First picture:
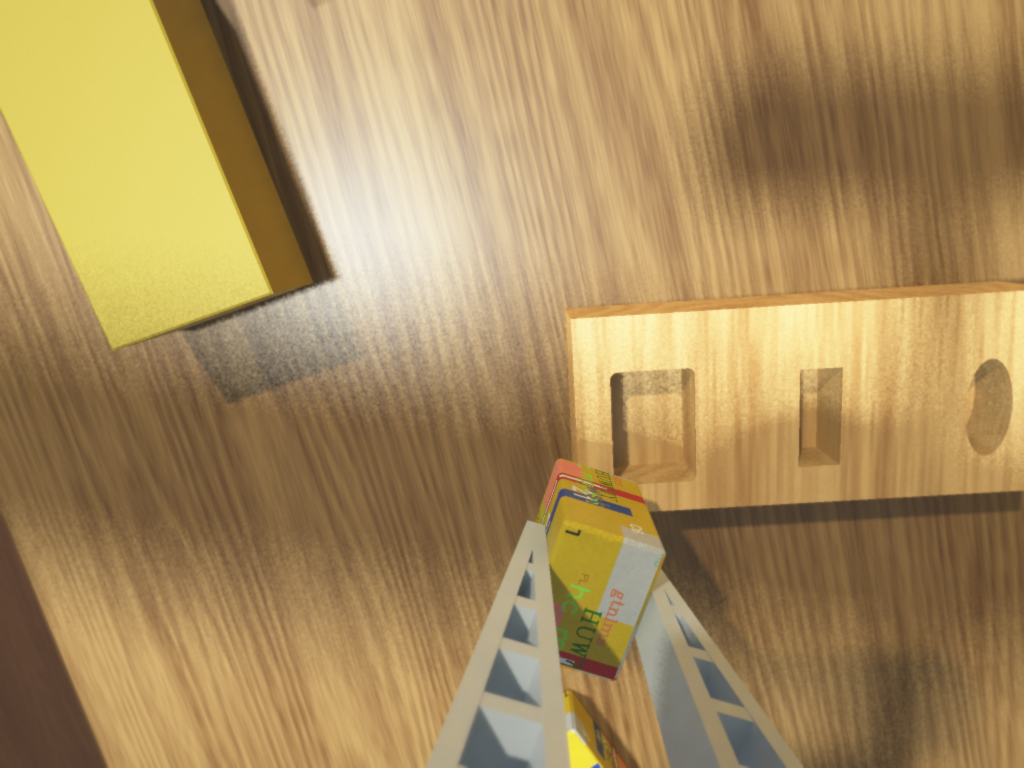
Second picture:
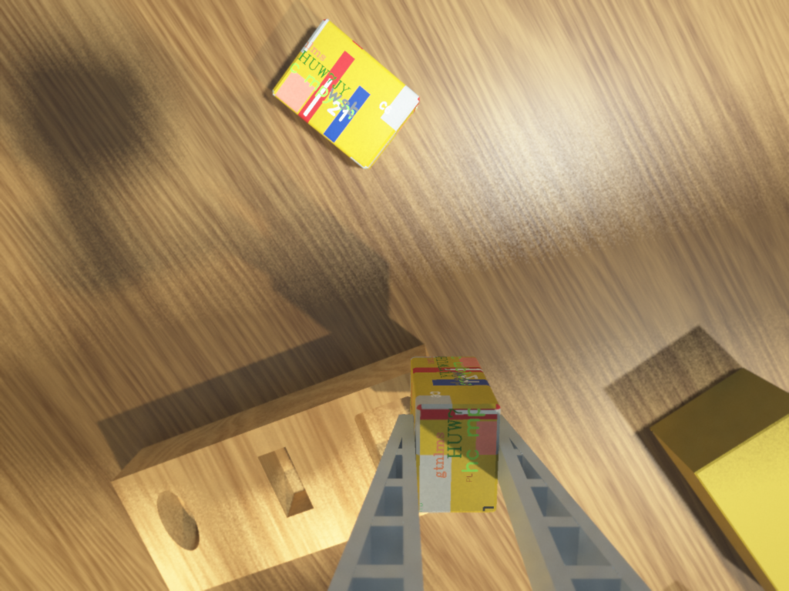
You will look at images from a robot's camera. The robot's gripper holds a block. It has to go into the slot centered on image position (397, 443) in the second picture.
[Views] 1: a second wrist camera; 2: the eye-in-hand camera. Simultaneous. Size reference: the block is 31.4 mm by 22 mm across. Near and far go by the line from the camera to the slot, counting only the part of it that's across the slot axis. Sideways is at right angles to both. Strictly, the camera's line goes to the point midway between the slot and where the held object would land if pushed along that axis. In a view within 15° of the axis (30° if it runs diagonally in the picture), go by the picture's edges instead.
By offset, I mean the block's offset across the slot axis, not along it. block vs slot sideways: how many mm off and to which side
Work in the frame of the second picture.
17.3 mm, right
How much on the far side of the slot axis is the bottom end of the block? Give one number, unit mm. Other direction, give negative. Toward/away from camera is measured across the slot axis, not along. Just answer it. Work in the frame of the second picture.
-24.7
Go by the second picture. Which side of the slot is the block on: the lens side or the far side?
the lens side
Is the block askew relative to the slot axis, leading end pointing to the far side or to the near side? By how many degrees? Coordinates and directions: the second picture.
0°
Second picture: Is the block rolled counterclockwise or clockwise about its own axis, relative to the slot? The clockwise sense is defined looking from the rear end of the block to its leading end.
Clockwise
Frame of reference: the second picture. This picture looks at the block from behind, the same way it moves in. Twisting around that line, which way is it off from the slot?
Clockwise.
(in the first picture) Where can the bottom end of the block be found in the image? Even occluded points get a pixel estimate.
(578, 523)
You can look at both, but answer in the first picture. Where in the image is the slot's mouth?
(653, 427)
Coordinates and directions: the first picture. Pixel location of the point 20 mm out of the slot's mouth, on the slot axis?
(667, 448)
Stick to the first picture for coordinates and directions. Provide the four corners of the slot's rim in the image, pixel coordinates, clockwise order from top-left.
(609, 372), (694, 367), (696, 480), (613, 485)
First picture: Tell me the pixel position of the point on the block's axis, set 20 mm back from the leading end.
(583, 557)
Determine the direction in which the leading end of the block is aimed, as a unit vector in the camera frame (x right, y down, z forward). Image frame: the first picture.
[0.03, -0.21, 0.98]
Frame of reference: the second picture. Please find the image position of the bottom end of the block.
(442, 400)
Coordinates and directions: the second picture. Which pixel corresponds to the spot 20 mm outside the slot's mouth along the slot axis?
(397, 469)
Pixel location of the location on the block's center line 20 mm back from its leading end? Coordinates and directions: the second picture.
(449, 425)
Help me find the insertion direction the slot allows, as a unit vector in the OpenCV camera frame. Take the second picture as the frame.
[0.01, -0.21, 0.98]
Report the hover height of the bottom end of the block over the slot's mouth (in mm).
20.7
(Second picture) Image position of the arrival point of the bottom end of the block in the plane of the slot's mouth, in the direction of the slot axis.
(438, 378)
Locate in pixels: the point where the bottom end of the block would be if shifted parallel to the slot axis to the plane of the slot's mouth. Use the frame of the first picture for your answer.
(572, 495)
